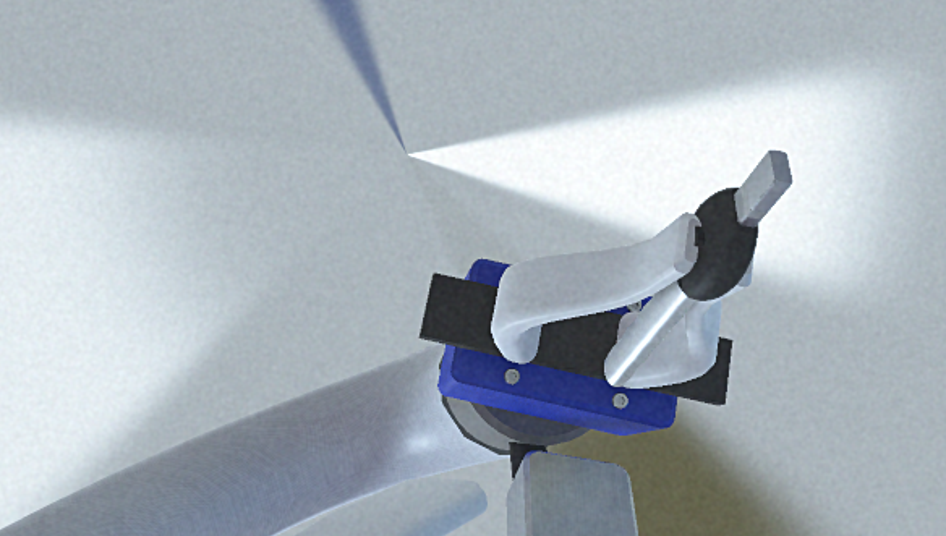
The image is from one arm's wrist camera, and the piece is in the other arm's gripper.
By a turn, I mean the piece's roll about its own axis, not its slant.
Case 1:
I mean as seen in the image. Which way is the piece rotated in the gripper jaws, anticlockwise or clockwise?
Anticlockwise
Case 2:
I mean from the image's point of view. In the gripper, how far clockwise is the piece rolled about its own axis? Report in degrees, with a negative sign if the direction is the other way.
-4.7
